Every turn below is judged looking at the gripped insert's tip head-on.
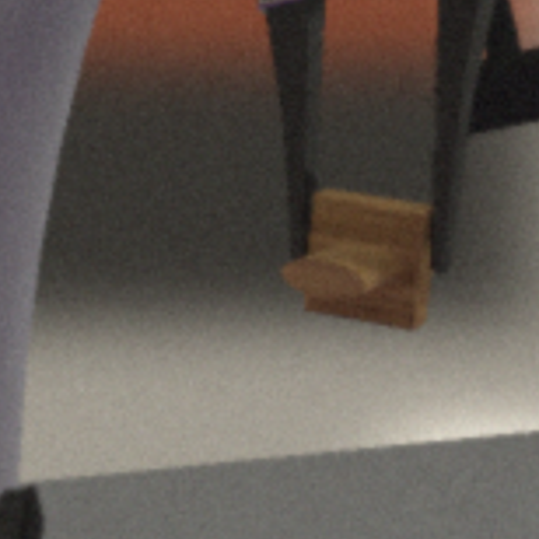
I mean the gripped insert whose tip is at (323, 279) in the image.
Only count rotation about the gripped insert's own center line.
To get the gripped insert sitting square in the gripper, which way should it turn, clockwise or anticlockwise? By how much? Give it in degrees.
Anticlockwise, 16.1 degrees

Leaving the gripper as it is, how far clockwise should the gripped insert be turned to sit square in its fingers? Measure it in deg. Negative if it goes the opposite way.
-16.1
